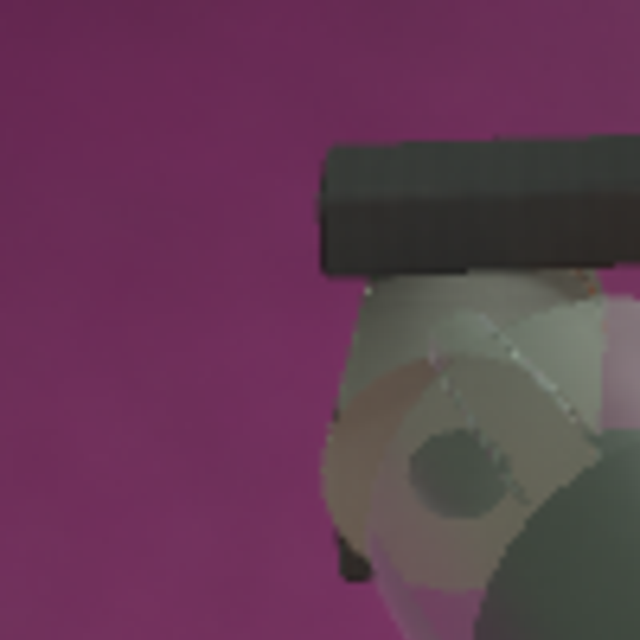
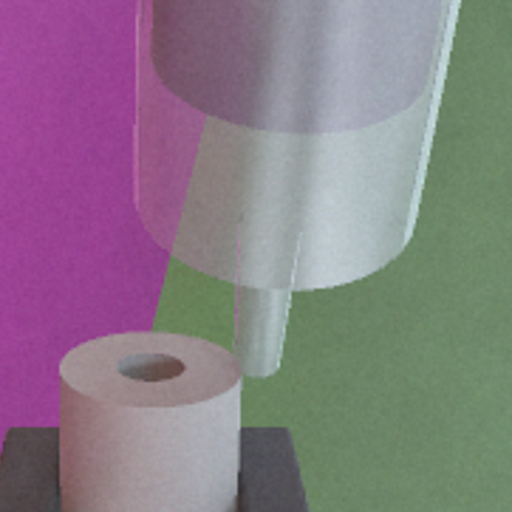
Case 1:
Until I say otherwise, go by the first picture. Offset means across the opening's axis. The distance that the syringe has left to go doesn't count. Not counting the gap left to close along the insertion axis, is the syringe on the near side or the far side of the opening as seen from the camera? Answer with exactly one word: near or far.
near
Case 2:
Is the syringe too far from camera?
No
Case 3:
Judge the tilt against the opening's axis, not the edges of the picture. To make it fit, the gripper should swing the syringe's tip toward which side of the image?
Right
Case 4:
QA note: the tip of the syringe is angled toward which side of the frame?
Left
